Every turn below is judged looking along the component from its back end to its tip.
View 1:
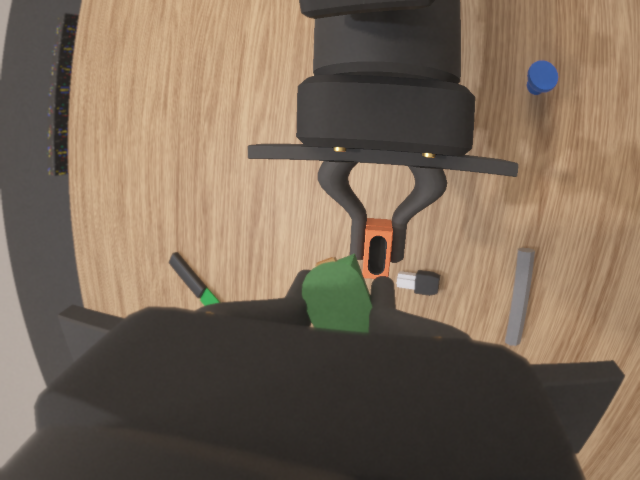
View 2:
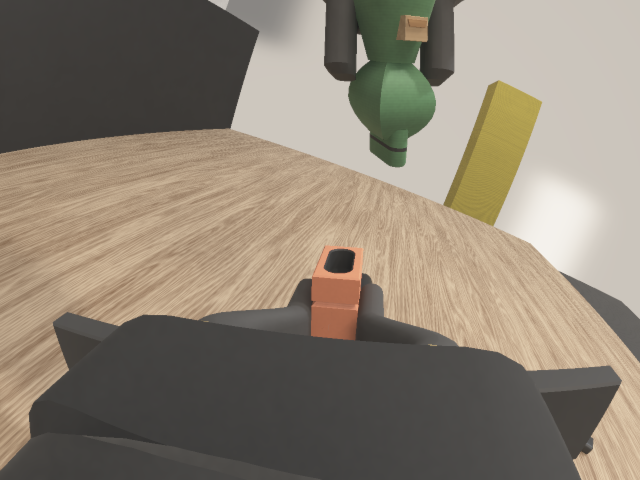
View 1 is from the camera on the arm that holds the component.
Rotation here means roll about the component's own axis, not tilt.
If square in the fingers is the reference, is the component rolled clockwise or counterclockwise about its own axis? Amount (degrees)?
25° counterclockwise
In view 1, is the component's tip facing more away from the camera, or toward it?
away
